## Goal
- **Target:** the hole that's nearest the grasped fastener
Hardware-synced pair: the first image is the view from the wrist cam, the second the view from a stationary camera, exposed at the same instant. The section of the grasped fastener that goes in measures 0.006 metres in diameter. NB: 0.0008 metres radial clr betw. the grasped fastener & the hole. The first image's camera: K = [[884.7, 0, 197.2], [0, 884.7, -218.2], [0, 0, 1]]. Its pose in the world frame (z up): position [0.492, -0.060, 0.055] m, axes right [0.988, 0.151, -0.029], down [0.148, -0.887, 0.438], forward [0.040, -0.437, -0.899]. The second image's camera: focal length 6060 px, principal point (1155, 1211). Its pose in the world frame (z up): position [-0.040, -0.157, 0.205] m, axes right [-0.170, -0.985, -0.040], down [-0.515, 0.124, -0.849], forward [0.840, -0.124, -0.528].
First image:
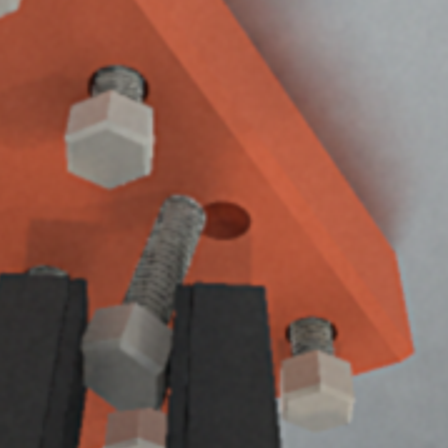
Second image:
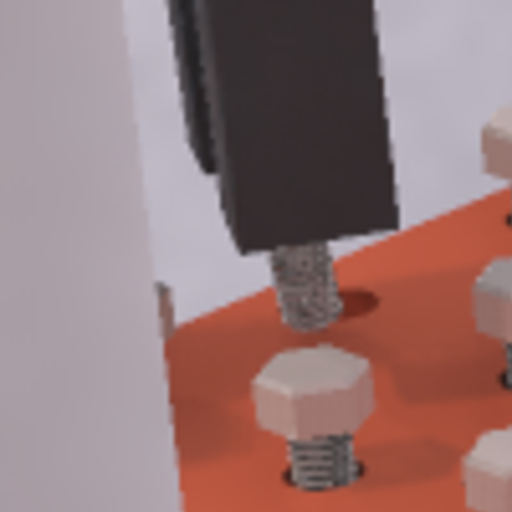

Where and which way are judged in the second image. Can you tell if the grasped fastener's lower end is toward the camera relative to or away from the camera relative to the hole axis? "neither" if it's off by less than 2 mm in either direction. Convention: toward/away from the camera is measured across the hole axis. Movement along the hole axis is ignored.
Toward
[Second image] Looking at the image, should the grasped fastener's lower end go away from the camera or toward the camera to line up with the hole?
Away
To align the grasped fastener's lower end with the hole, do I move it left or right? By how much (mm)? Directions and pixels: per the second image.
Right, 2.8 mm
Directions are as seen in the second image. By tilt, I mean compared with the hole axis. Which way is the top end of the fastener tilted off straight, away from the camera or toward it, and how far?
Toward the camera, 15 degrees
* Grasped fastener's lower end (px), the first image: (184, 212)
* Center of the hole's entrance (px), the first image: (222, 221)
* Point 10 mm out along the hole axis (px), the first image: (222, 293)
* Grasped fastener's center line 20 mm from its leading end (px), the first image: (130, 351)
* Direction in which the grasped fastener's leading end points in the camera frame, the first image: [0.28, -0.32, 0.91]
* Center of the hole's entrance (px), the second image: (340, 304)
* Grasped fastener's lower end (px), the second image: (312, 314)
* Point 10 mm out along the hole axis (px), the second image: (329, 207)
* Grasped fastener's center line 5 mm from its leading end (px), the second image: (303, 272)
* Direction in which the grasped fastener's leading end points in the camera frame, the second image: [0.07, 0.67, 0.74]
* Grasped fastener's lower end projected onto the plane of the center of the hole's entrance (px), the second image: (314, 329)
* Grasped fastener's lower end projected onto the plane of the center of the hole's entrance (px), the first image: (184, 201)
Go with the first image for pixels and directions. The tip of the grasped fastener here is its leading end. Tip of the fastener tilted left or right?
Right
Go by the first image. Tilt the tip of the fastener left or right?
Left
